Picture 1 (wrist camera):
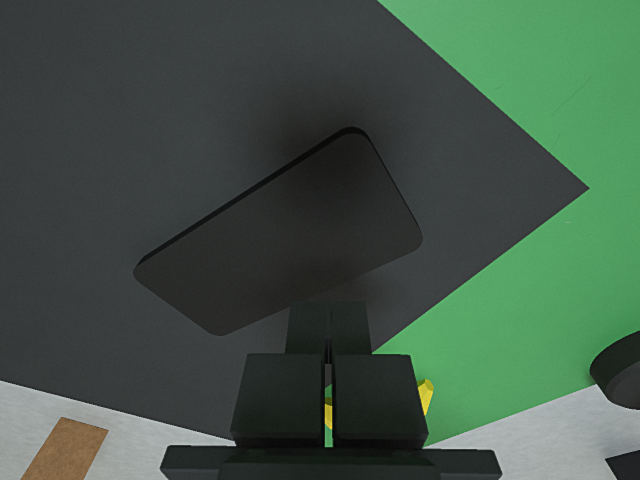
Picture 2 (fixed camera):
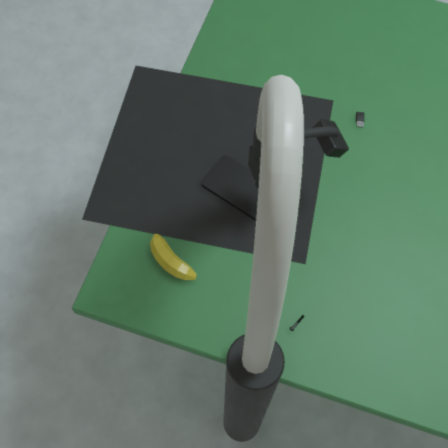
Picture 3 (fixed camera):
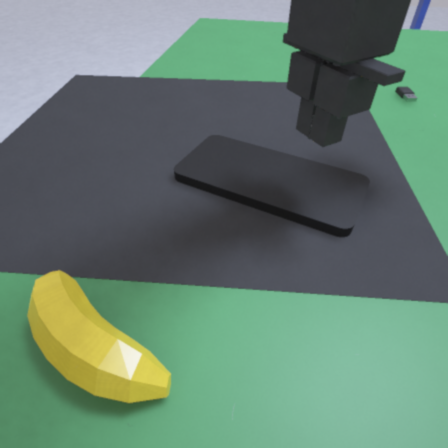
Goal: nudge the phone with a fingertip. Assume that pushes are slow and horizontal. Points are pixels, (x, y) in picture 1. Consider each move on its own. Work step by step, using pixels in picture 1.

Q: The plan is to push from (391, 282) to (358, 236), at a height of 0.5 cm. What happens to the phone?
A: Center of mass: (271, 254)
Looking along the push, its line passes 4.8 cm right of the center of mass.
Pushing on the right turns it counterclockwise.
Answer: It slides, and turns counterclockwise by about 20° (seen from above).

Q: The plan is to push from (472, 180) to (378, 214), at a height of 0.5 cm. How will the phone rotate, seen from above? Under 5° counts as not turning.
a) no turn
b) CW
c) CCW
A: Center of mass: (271, 254)
The line of the push goes through the center of mass.
That leaves almost no lever to turn it.
Answer: a

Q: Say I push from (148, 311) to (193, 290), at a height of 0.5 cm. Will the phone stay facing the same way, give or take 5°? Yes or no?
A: Center of mass: (271, 254)
Looking along the push, its line passes 0.1 cm left of the center of mass.
That leaves almost no lever to turn it.
Answer: Yes

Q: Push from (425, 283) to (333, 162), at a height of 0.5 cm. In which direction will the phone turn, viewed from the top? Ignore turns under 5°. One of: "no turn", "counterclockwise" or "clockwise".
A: Center of mass: (271, 254)
Looking along the push, its line passes 6.0 cm right of the center of mass.
Pushing on the right turns it counterclockwise.
Answer: counterclockwise

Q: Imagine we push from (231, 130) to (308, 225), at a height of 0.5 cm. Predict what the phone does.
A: Center of mass: (271, 254)
Looking along the push, its line passes 2.9 cm left of the center of mass.
Pushing on the left turns it clockwise.
Answer: It slides, and turns clockwise by about 25° (seen from above).

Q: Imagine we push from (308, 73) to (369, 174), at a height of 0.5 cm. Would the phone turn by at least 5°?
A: Center of mass: (271, 254)
Looking along the push, its line passes 7.0 cm left of the center of mass.
Pushing on the left turns it clockwise.
Answer: Yes

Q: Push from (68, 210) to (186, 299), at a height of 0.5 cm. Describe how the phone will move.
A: Center of mass: (271, 254)
Looking along the push, its line passes 7.0 cm right of the center of mass.
Pushing on the right turns it counterclockwise.
Answer: It slides, and turns counterclockwise by about 25° (seen from above).

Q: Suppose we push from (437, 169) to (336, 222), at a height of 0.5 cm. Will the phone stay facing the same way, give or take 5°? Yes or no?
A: Center of mass: (271, 254)
Looking along the push, its line passes 0.1 cm left of the center of mass.
That leaves almost no lever to turn it.
Answer: Yes
